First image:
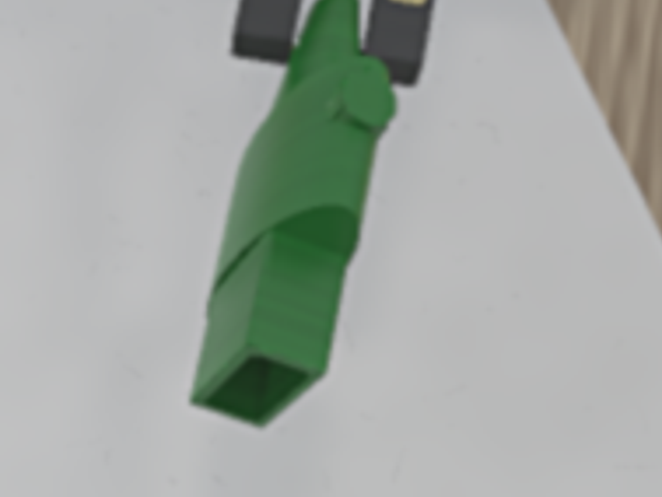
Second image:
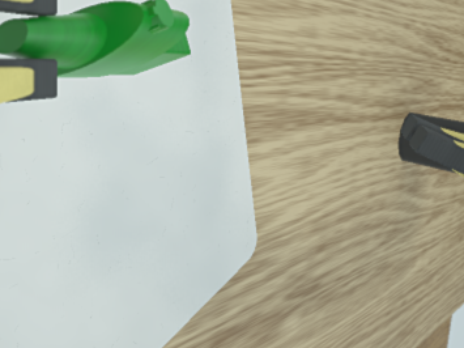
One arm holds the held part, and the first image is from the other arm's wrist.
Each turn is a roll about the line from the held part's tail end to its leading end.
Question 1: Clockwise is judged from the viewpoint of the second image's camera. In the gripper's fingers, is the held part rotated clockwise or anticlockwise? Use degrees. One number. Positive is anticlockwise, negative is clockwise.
18

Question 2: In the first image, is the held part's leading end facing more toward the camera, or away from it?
toward

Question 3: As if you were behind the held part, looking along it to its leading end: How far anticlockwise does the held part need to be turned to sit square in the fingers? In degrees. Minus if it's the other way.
-18

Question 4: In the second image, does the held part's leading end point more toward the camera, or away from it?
away

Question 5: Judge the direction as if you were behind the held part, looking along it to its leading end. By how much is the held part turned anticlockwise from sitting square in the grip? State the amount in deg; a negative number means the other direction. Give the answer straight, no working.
18
